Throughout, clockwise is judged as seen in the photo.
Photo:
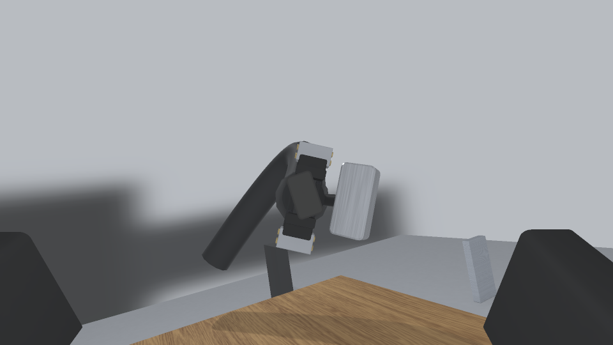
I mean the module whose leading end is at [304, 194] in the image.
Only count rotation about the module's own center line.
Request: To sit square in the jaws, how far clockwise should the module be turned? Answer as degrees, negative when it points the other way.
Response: 31
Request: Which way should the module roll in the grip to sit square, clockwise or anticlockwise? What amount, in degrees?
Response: clockwise, 31°
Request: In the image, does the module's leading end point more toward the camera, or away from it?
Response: toward
